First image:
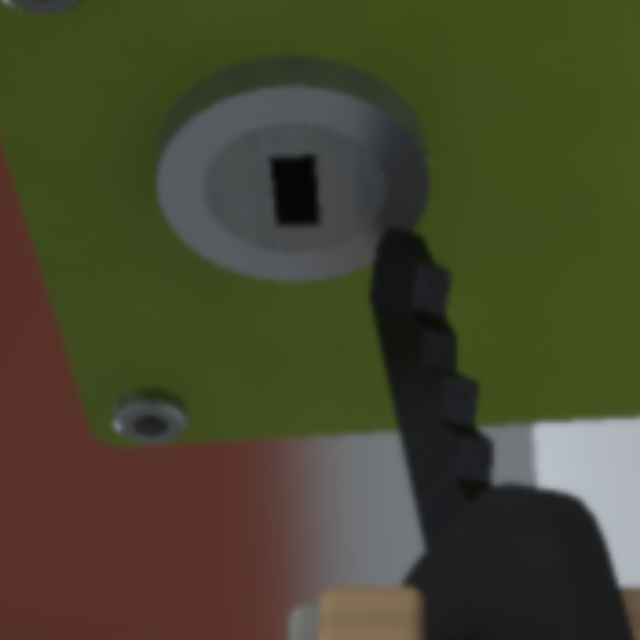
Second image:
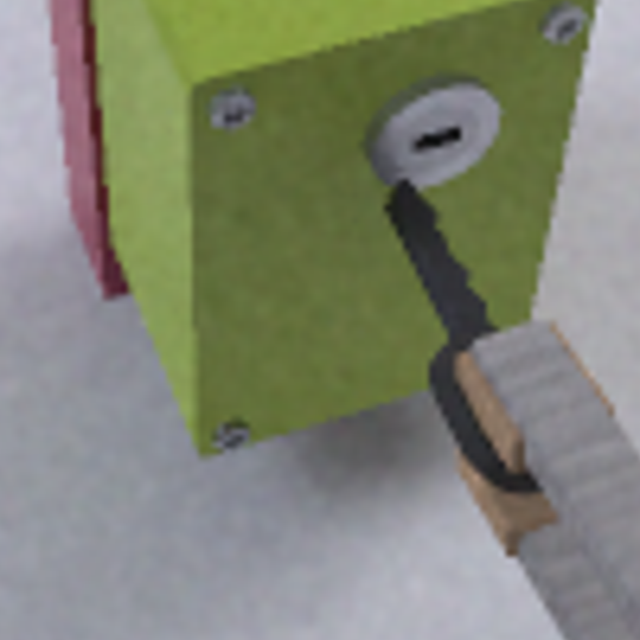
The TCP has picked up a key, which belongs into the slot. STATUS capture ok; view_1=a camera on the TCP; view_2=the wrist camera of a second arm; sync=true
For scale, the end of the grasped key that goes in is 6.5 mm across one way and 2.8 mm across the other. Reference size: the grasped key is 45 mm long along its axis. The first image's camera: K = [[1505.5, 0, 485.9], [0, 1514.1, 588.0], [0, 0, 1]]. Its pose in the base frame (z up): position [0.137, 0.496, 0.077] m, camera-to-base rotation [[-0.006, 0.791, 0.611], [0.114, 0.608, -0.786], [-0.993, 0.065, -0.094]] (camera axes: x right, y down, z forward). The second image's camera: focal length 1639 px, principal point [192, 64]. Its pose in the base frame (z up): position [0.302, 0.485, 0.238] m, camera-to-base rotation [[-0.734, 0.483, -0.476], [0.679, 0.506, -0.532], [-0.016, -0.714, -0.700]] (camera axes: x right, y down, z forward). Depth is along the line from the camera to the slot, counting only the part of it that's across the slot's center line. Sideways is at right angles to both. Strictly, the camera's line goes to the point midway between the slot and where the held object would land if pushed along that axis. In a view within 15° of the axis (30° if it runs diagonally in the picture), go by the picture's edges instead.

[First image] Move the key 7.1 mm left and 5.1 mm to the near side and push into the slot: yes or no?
No. Swing the key's back end 6 degrees left, pivoting on its tip. Roll it 28 degrees counterclockwise, as seen from its back end. Then make that move, and slide it straight in.
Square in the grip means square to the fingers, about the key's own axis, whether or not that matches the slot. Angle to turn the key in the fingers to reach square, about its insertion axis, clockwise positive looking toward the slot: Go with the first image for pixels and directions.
-31°
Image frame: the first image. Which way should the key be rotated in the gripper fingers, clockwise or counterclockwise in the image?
Counterclockwise
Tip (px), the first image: [399, 239]
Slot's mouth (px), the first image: [295, 191]
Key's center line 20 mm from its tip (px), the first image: [454, 469]
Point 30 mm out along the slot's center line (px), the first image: [316, 570]
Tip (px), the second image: [399, 186]
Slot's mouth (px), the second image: [436, 139]
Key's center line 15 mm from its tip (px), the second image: [446, 276]
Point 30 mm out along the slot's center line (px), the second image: [543, 311]
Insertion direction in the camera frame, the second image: [-0.33, -0.66, 0.68]
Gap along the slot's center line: 0.3 mm
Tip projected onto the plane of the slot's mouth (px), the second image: [398, 185]
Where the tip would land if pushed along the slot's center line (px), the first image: [399, 236]
